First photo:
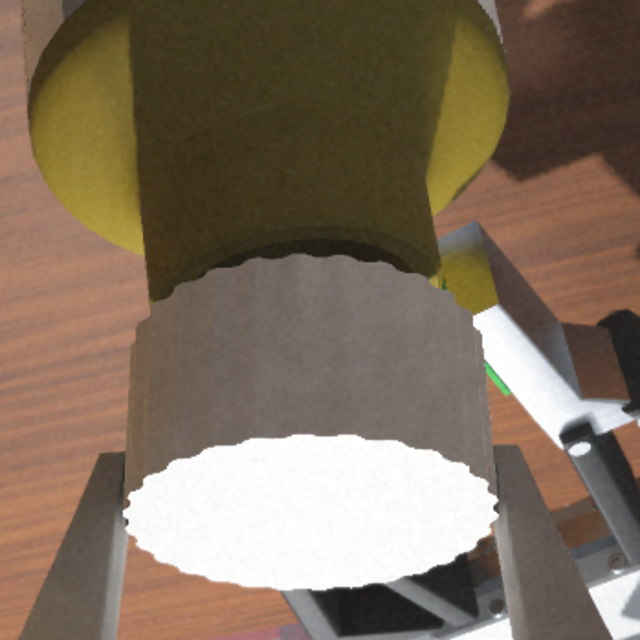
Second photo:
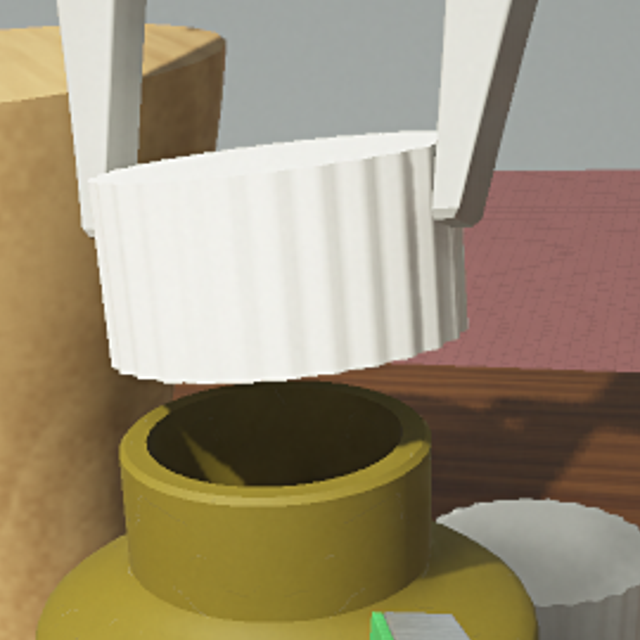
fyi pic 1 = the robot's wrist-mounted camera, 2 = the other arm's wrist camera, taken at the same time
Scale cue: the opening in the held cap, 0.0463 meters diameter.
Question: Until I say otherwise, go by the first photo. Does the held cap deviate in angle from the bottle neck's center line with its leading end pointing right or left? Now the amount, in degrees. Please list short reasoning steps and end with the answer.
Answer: Leading end at (308, 362)
20 mm back along its center line: (311, 486)
If it were straight, that would be at (327, 491)
The difference has a component of 14.9 px left
At about 7.23 px/mm, that's 14.9 / 7.23 = 2.1 mm
Its tail end leans asin(2.1 / 20) = 6° that way, so its leading end points right
Answer: Right, 6 deg
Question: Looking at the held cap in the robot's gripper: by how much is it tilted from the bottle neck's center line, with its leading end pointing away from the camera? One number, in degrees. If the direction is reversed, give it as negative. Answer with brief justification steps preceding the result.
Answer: If it were straight, the held cap would be seen about 64° from end-on
It's seen about 58° from end-on
Its tail end leans 64 - 58 = 6° toward the camera, so its leading end points away from the camera
Answer: +6
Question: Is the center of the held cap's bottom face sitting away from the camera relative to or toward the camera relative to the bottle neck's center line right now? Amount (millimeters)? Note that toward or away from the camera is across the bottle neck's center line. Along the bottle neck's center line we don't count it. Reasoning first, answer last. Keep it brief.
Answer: The first photo: leading end at (308, 362), bottle neck at (299, 306)
The second photo: leading end at (286, 340), bottle neck at (273, 433)
Let g be the gap along the axis, d the offset away from the first photo's camera, and s the offset to the right in the first photo
s ≈ 0.2 mm
In the first photo it looks 8.0 mm out along the axis: 0.88 g + 0.48 d = 8.0
In the second photo it looks 13.1 mm out along the axis: 0.92 g - 0.35 d - 0.16 s = 13.1
Solving: g = 12.1 mm, d = -5.6 mm
Answer: Toward, 5.6 mm
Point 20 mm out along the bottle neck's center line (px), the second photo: (267, 298)
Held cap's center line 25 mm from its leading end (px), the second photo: (270, 160)
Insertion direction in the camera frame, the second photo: [0.09, 0.89, 0.45]
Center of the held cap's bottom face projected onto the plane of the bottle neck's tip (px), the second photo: (289, 419)
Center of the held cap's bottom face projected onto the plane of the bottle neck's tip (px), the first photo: (297, 287)
